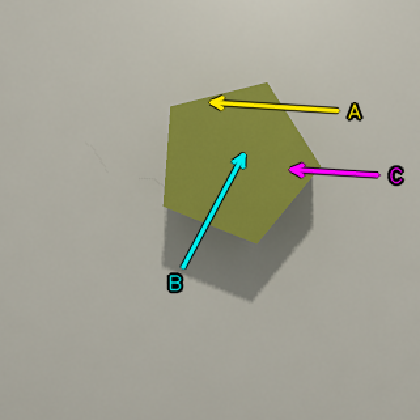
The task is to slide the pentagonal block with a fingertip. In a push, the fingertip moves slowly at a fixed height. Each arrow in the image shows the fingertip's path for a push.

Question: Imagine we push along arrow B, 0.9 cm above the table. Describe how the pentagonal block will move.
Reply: It slides along with almost no turn.
